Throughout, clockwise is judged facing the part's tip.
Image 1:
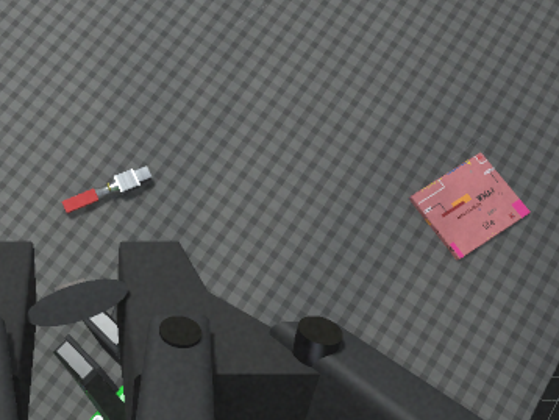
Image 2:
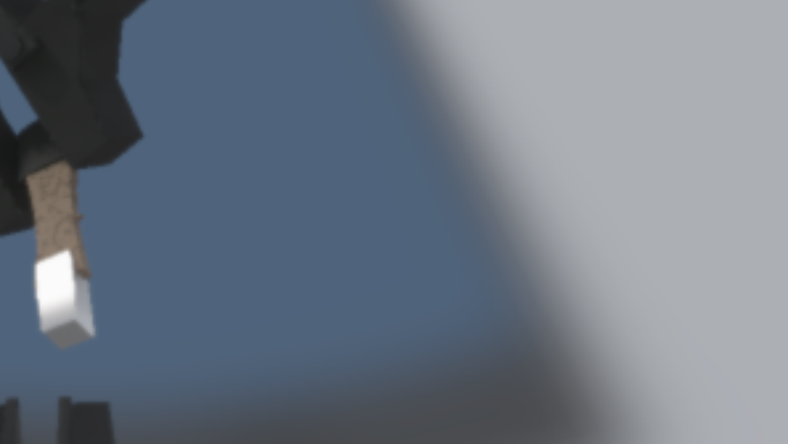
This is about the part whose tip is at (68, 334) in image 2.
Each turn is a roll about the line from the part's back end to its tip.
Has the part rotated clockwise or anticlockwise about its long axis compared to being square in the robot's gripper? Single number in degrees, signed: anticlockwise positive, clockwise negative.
-17

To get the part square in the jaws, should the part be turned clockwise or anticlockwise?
anticlockwise
